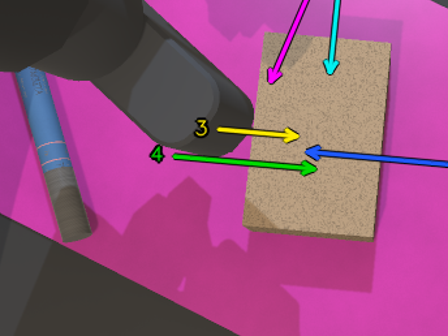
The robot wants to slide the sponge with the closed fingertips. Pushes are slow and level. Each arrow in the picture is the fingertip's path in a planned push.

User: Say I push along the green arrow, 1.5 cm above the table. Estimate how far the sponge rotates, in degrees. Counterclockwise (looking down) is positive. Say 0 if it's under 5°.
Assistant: 35
